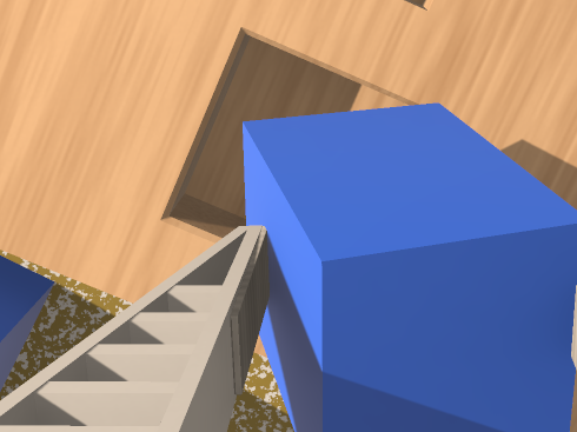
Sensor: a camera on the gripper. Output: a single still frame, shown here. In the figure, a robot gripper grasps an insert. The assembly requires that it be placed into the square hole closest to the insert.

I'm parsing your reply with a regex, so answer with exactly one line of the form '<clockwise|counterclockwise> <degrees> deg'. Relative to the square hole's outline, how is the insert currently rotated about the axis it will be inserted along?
counterclockwise 24.6 deg
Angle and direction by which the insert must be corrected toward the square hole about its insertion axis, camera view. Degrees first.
24.6° clockwise
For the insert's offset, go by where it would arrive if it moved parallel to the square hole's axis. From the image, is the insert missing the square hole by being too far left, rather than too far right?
No
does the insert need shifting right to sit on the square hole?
no
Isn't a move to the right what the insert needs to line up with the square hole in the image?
No
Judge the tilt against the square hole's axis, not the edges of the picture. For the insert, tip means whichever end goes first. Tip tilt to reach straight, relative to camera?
5.3° away from the camera.
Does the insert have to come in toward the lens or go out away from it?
in
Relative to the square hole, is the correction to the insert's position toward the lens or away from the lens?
Toward the lens
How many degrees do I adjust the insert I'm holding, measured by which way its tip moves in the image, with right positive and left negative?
18.9°
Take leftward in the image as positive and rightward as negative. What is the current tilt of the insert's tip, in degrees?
18.9°
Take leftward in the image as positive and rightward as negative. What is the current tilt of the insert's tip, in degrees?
18.9°
